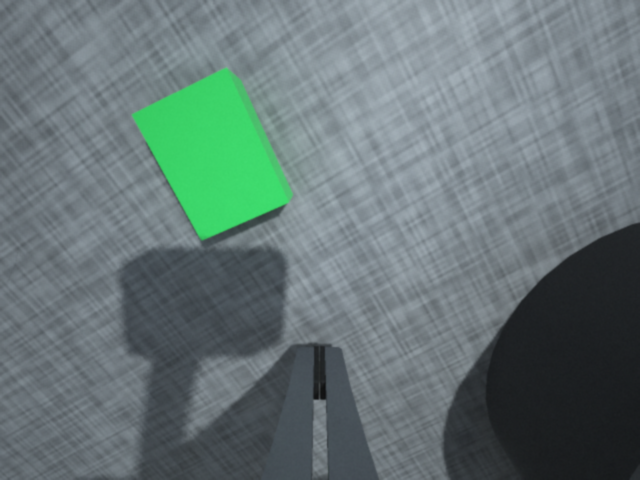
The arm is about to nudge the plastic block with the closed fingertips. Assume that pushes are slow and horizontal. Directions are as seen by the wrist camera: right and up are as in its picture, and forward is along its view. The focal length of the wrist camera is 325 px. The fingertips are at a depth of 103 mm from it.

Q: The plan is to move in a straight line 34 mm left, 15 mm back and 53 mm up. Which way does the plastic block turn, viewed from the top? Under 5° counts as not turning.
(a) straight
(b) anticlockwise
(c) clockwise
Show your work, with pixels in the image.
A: The push goes from (319, 353) to (194, 178).
In the image, it goes mostly up.
The center of mass is at (221, 159).
The push's line passes left of the center of mass.
Pushing up, left of the center of mass, turns it clockwise.
Answer: c

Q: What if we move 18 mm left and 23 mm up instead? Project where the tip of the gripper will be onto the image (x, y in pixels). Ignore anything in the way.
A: (261, 279)
